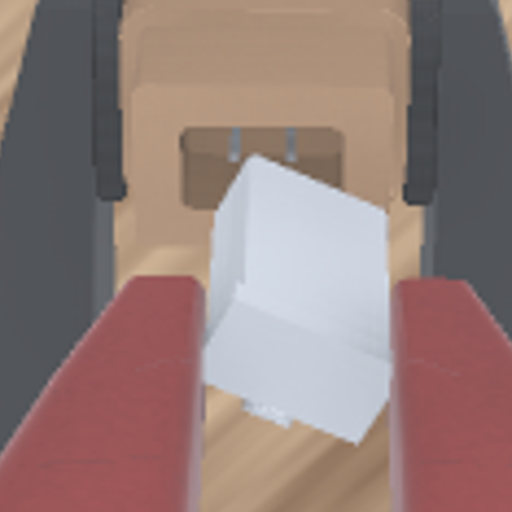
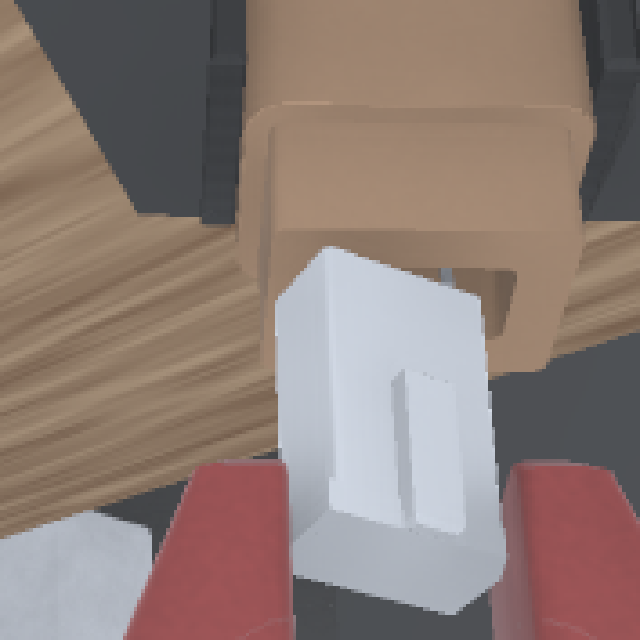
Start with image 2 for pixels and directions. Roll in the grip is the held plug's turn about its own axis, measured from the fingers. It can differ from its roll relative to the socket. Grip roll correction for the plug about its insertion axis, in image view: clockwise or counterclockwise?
counterclockwise
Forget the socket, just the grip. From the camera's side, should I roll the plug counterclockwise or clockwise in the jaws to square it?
counterclockwise
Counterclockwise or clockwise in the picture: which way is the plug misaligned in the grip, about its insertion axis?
clockwise
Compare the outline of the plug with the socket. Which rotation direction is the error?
Clockwise
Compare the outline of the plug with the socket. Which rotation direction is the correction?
Counterclockwise
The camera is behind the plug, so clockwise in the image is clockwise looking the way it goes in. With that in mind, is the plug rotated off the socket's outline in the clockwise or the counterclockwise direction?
It's rotated off in the clockwise direction.
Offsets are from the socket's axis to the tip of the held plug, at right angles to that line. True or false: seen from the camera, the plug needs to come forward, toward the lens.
False
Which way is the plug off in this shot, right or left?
It's off to the left.
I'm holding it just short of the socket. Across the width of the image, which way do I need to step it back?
To the right.
